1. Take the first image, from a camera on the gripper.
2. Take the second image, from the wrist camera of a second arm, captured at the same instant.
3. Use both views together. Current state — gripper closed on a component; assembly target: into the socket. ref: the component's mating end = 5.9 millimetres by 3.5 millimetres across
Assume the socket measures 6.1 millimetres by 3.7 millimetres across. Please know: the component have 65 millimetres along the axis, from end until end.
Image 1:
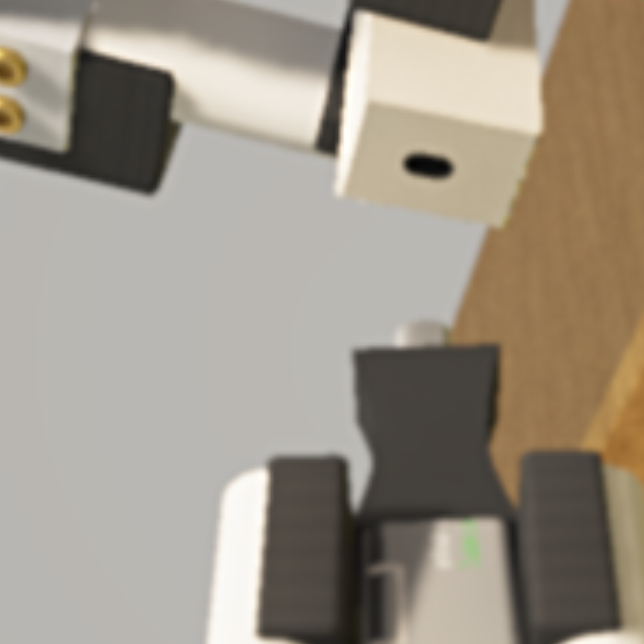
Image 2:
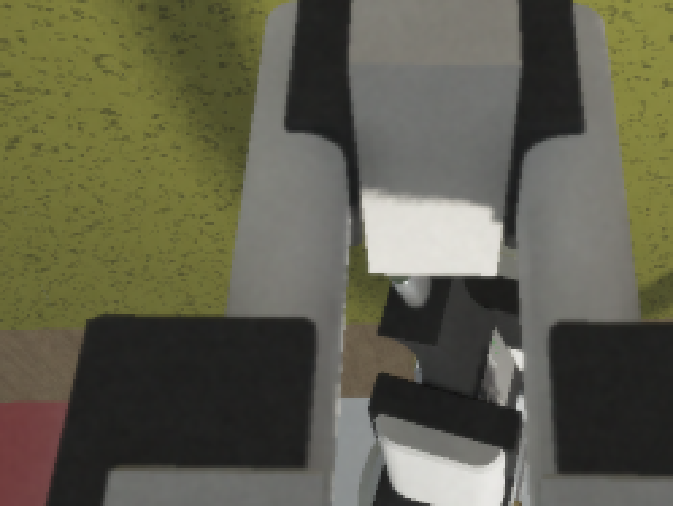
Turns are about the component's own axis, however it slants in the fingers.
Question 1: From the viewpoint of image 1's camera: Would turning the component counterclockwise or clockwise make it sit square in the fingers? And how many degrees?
0°
